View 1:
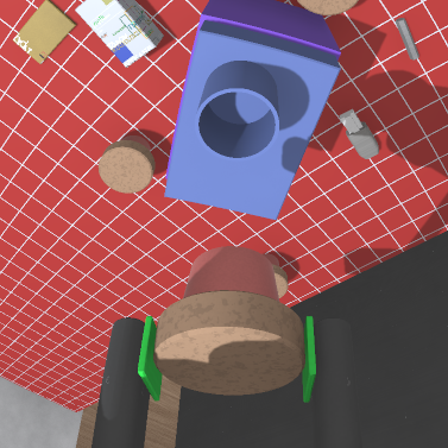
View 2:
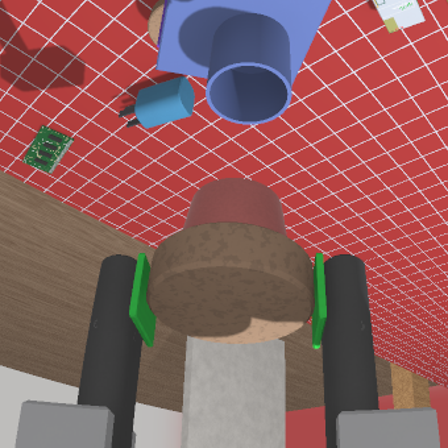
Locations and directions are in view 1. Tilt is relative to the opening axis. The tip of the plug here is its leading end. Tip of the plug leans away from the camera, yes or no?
No
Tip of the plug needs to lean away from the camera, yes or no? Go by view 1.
Yes
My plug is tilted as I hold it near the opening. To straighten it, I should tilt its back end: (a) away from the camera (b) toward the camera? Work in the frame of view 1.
b
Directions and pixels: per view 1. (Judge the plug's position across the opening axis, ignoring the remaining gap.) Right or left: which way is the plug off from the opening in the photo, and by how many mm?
Right, 3 mm
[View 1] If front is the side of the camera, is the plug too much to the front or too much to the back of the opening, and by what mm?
Too much to the back, 17 mm.
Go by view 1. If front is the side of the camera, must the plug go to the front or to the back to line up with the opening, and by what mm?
To the front, 17 mm.
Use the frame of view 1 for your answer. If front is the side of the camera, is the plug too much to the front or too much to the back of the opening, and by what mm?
Too much to the back, 17 mm.
